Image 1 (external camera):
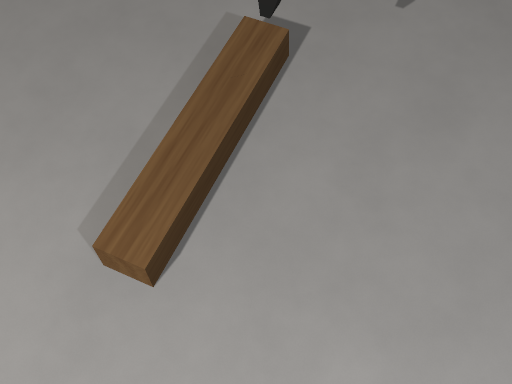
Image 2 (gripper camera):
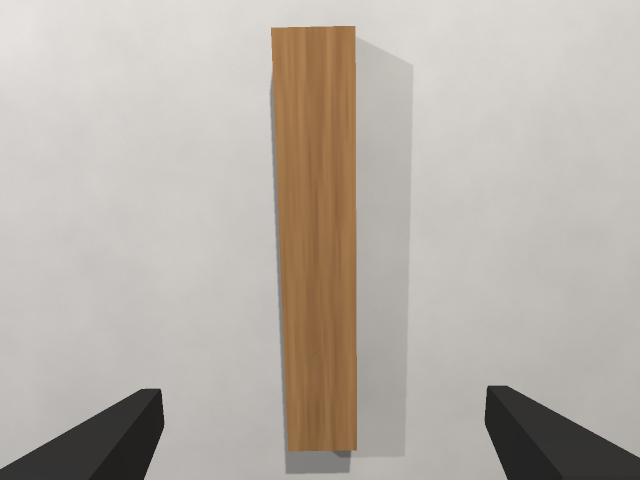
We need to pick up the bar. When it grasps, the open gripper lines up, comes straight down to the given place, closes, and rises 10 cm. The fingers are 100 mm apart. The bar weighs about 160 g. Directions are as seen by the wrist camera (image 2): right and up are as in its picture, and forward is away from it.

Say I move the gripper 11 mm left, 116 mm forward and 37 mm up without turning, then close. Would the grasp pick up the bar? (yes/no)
yes

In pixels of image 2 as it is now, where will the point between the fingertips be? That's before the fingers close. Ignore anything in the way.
[301, 266]
